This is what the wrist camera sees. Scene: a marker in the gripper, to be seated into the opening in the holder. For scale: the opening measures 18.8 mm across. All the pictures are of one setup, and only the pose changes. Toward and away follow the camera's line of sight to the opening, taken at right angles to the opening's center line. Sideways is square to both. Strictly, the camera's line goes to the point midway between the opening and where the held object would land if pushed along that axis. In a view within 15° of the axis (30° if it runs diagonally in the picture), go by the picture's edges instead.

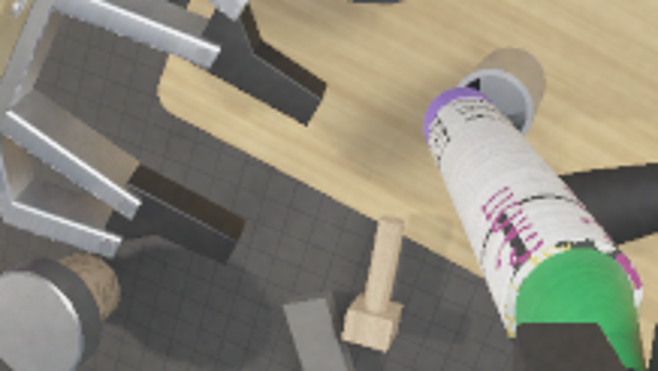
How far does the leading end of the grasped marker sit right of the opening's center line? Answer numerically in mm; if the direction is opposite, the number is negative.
-4.1

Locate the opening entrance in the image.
(491, 110)

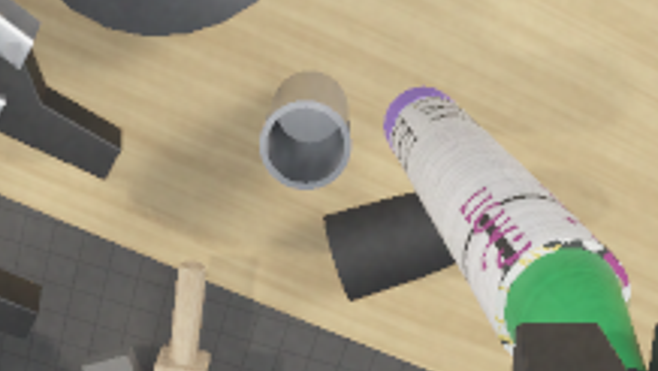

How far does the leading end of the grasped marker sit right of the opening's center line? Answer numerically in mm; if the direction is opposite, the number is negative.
27.3

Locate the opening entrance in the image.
(305, 145)

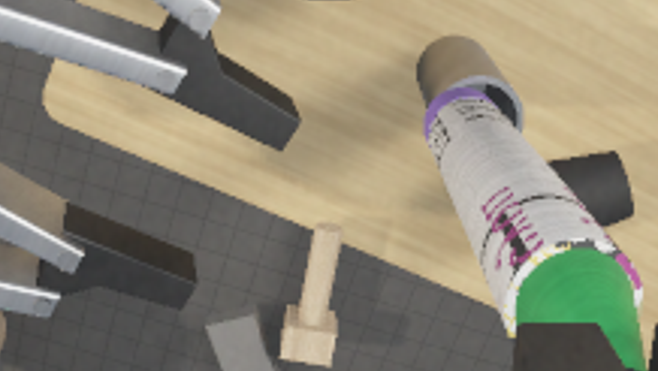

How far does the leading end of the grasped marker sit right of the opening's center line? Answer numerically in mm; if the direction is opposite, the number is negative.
-4.3

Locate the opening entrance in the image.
(479, 120)

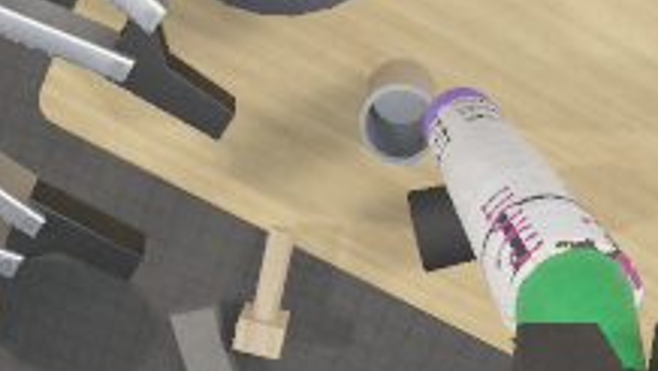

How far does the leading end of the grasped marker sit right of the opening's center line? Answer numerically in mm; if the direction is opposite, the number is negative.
14.5

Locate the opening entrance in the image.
(400, 124)

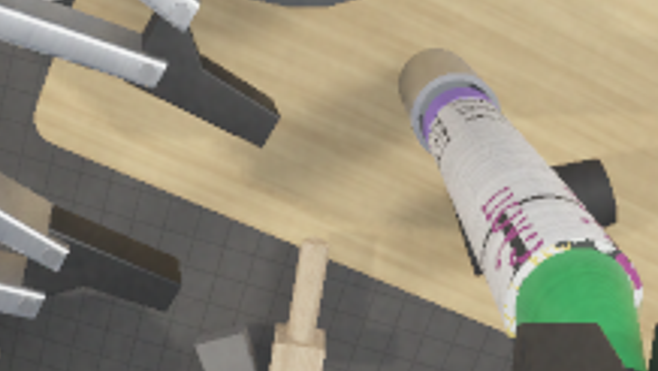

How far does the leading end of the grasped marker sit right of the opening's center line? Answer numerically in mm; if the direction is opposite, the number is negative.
0.0

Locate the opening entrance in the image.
(456, 117)

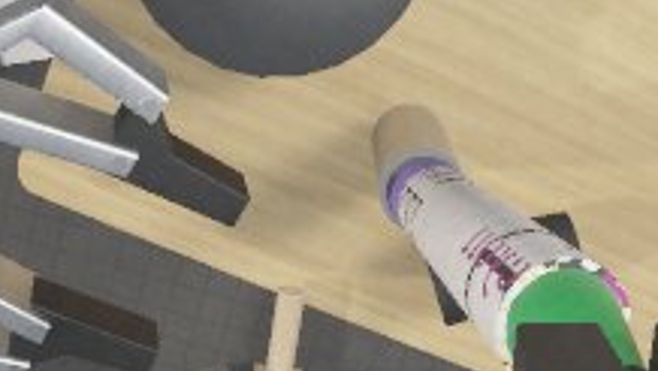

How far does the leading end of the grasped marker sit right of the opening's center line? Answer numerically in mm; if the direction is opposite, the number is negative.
0.7

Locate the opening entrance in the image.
(423, 192)

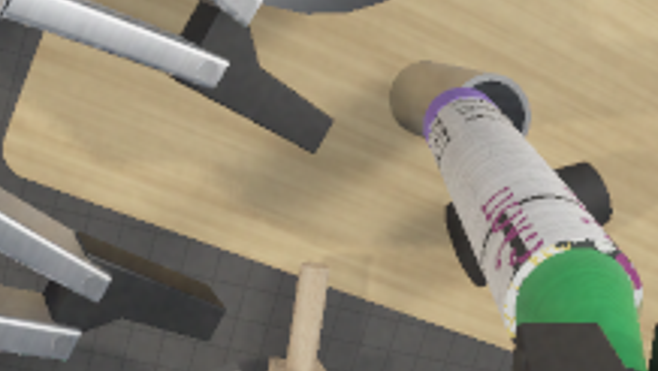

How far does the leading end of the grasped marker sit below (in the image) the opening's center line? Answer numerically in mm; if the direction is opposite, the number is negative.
3.6

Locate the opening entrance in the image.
(490, 118)

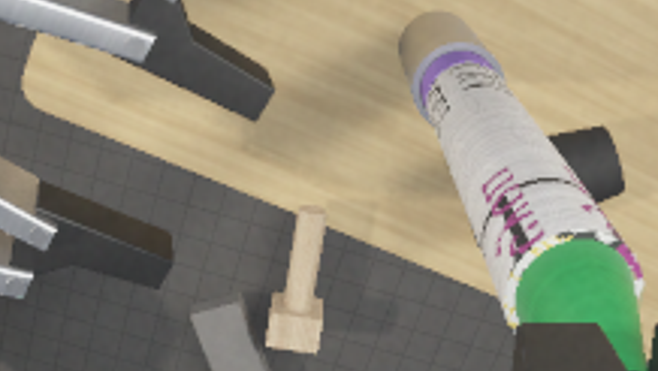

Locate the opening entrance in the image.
(459, 88)
